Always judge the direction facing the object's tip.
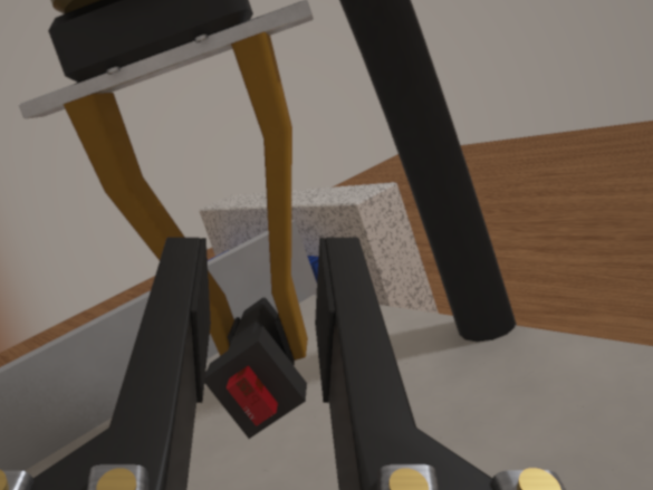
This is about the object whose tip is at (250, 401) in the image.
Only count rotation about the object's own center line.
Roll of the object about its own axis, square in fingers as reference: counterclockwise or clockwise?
counterclockwise
